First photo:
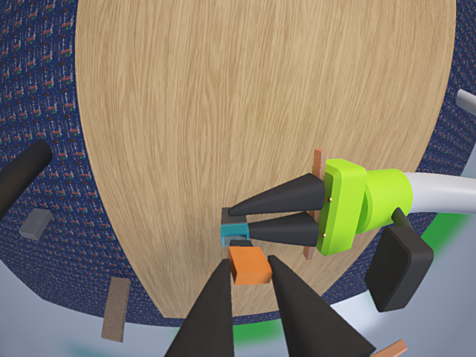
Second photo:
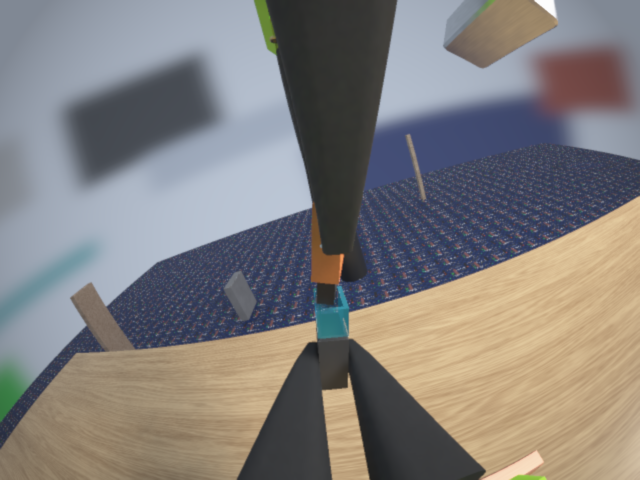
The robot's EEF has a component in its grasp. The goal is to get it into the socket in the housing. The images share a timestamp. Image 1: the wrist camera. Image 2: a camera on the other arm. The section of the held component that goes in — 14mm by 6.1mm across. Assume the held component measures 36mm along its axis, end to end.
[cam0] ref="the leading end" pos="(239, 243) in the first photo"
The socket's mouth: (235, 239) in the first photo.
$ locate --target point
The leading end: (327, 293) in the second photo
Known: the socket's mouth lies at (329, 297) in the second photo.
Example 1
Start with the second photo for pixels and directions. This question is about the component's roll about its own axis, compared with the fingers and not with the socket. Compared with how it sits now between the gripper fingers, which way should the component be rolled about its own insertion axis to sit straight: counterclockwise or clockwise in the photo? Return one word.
counterclockwise
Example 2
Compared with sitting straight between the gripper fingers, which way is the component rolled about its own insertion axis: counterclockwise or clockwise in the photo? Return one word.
clockwise
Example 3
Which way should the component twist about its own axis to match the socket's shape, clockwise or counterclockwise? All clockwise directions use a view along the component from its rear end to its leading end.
Counterclockwise
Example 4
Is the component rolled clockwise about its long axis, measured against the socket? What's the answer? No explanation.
Yes
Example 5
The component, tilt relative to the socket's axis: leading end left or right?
Left
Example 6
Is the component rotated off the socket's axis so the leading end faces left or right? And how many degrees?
3.7° left
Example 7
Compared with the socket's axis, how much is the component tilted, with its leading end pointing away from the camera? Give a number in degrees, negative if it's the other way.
8.8
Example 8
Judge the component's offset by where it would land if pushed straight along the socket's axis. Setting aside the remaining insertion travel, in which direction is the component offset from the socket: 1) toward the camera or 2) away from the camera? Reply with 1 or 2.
1
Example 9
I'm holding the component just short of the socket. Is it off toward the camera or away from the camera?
It's off toward the camera.
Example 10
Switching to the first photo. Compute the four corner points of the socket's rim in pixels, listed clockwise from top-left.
(223, 235), (246, 234), (246, 243), (224, 245)
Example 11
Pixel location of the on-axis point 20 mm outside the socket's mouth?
(236, 258)
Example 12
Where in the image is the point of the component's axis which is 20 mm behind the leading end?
(246, 260)
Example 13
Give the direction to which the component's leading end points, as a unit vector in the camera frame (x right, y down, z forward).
[-0.21, -0.24, 0.95]
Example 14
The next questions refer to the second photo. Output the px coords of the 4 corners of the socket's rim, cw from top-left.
(318, 289), (337, 288), (343, 306), (320, 308)
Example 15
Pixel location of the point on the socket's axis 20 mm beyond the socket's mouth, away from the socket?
(328, 247)
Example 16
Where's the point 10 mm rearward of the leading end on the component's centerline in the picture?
(328, 270)
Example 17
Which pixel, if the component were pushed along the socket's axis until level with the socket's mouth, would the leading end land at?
(327, 301)
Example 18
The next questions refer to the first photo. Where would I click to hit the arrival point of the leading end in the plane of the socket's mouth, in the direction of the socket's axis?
(239, 240)
